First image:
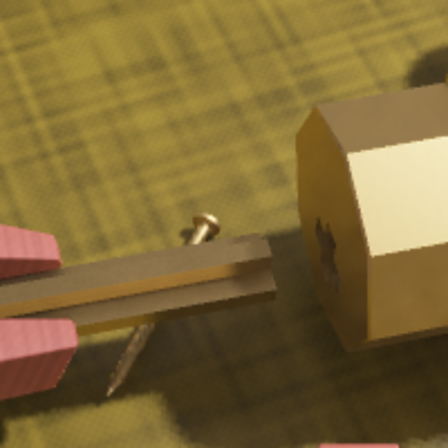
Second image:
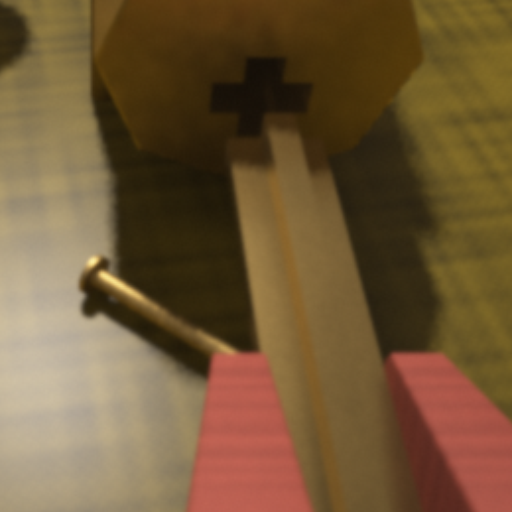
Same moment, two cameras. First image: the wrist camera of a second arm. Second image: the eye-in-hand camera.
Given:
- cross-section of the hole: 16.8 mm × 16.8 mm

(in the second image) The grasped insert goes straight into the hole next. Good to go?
Yes. It's lined up and straight, so slide it straight in.
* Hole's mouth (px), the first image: [327, 254]
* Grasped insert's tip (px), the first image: [267, 266]
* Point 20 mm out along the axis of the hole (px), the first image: [237, 271]
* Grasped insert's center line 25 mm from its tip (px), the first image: [153, 286]
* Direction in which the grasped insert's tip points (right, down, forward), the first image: [0.98, -0.17, 0.11]
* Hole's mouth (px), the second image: [260, 98]
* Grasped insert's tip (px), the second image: [273, 149]
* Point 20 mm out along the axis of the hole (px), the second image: [277, 178]
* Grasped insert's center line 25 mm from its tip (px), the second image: [297, 268]
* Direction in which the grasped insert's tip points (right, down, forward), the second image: [0.00, -0.69, 0.72]
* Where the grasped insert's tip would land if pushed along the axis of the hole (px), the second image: [261, 97]
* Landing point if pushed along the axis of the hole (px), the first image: [327, 254]
